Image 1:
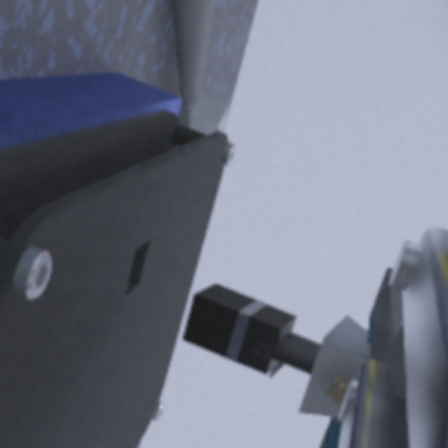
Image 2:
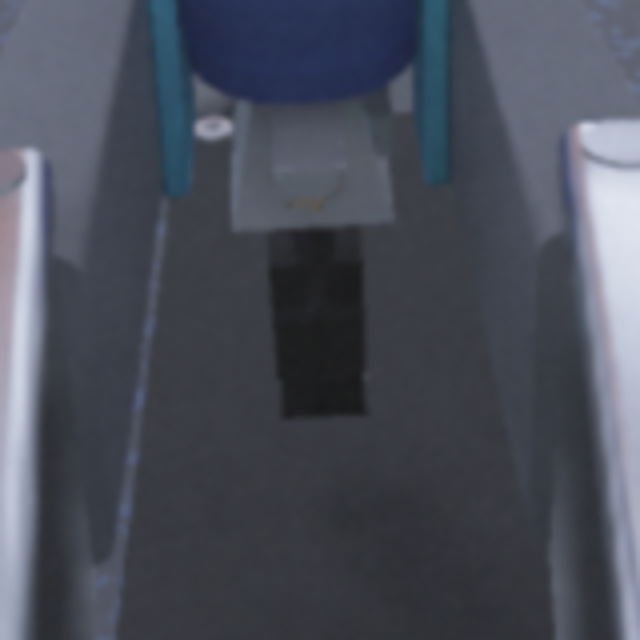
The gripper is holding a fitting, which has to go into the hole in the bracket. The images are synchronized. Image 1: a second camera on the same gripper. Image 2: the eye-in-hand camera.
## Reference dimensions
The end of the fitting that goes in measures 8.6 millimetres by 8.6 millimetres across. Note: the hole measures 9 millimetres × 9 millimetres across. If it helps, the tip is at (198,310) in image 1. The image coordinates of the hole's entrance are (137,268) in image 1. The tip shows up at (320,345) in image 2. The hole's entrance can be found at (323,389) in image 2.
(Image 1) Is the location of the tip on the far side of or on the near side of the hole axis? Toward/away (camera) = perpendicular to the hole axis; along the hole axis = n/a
near side
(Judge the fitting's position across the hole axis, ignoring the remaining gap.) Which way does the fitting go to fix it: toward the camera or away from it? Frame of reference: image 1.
Away from the camera, 10 mm.
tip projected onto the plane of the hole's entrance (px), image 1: (119,283)
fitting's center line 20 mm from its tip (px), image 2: (311,192)
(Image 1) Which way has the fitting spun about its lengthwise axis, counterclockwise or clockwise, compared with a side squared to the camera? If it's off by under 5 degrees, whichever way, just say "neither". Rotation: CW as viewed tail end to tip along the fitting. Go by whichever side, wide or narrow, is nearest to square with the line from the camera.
counterclockwise
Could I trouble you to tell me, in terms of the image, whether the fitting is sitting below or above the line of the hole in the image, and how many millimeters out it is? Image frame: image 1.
Below, 3 mm
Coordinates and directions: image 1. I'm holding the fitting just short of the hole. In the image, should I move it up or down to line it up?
up
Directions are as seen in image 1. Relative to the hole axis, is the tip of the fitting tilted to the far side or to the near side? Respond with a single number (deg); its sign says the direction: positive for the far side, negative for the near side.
11
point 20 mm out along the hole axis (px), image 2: (317,230)
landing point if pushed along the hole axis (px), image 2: (324,452)
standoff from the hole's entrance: 13 mm
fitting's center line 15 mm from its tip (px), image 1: (280,344)
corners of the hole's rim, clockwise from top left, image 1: (135,250), (151,239), (139,284), (124,299)
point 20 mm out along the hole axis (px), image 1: (248,307)
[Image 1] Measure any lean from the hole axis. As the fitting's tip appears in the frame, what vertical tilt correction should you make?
Tip tilted down
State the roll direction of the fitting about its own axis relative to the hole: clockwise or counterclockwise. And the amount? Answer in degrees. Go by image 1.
0 degrees
